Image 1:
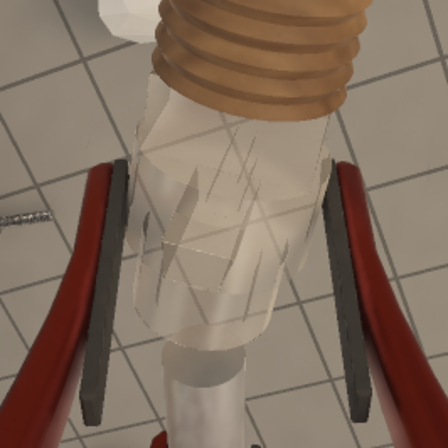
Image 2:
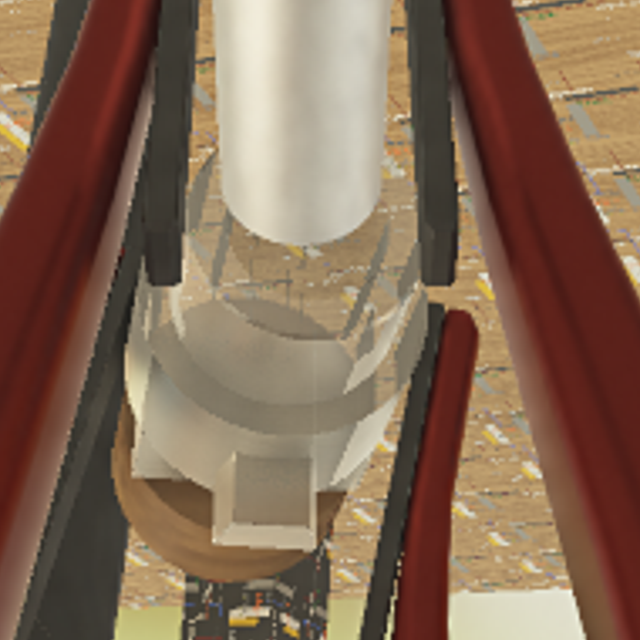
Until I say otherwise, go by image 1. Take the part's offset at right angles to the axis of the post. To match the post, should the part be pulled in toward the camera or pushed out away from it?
Pulled in

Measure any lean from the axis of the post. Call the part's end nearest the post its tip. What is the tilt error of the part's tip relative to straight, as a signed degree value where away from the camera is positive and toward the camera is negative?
-5°

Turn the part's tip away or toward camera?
away

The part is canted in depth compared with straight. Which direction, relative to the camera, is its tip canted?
Toward the camera

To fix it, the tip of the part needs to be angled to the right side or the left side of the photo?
It needs to be angled to the right side.
